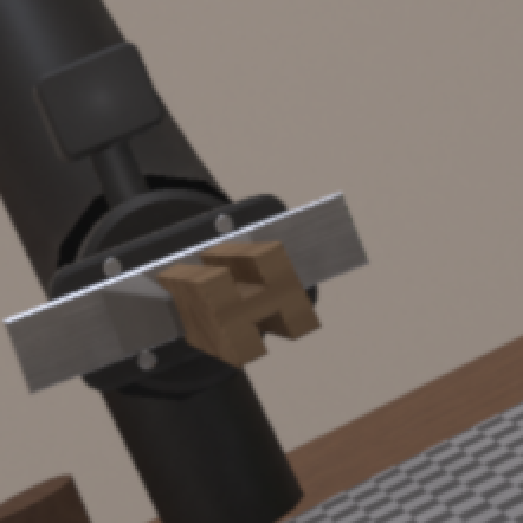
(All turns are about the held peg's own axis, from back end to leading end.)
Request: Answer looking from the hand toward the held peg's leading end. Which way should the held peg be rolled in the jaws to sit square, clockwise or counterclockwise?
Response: Counterclockwise

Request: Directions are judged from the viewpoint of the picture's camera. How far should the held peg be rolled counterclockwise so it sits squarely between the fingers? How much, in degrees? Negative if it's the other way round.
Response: -5

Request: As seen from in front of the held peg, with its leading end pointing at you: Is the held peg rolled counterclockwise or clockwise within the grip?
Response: Counterclockwise

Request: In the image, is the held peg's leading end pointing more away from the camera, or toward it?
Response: Toward

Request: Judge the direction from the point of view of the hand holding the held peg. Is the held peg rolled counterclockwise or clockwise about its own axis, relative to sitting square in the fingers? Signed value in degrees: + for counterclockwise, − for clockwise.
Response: -5
